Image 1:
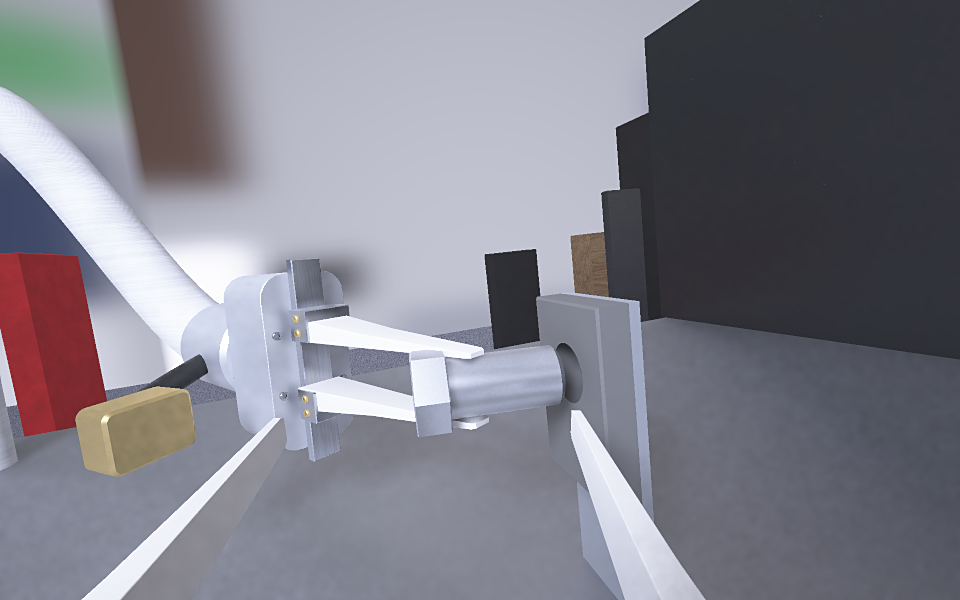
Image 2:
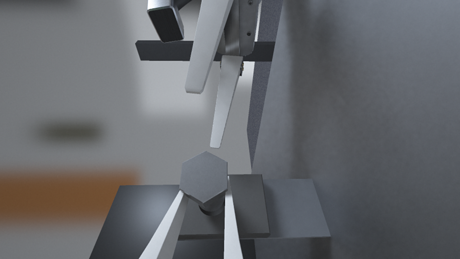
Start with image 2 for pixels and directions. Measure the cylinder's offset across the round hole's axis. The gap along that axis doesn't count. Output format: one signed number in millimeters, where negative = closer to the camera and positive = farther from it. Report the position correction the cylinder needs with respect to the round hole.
-1.8
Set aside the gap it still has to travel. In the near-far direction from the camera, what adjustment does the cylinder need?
Move it nearer the camera.
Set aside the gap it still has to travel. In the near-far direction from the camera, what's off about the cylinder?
It's too far from the camera.
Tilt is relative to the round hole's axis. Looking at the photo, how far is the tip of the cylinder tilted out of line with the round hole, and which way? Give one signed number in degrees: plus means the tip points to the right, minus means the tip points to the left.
2°
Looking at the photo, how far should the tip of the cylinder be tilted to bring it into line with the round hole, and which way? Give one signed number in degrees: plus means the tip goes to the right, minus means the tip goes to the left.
-2°
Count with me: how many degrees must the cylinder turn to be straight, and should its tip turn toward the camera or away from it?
7 degrees, toward the camera.
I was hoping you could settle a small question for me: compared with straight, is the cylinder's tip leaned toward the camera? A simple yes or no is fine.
No
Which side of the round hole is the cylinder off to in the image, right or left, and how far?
Left, 0.7 mm
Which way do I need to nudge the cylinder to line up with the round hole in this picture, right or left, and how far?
Right, 0.7 mm
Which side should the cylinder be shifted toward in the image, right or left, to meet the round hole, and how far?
Right, 0.7 mm
